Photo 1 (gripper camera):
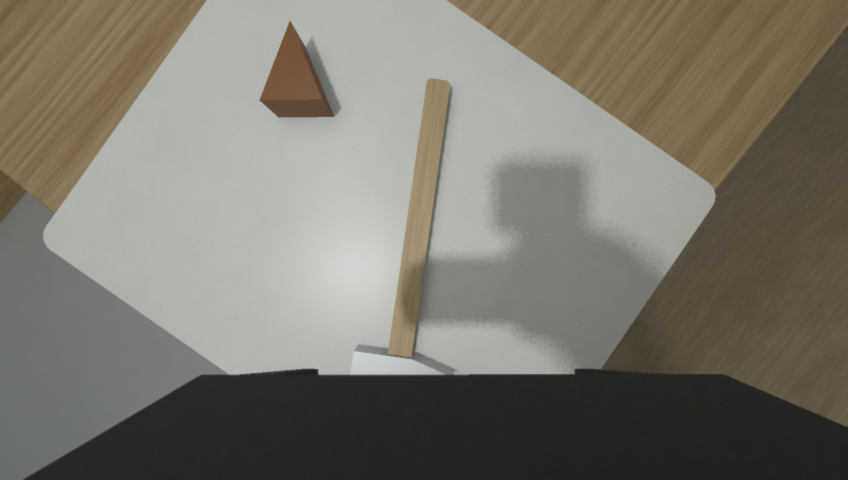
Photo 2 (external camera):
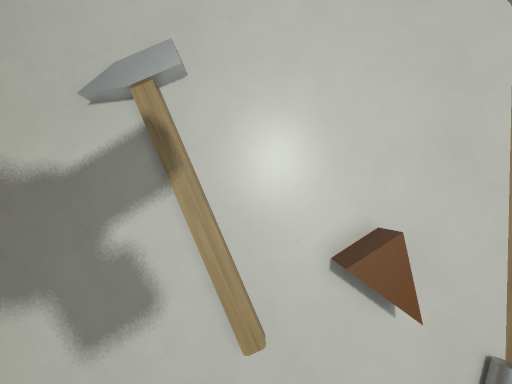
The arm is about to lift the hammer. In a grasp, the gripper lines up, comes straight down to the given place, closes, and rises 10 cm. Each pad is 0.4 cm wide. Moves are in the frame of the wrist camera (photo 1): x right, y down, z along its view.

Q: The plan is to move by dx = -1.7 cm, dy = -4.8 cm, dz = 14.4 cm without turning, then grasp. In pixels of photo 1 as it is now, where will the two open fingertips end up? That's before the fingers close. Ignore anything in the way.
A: (345, 245) and (479, 245)

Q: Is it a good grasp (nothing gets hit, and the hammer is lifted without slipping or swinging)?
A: No.
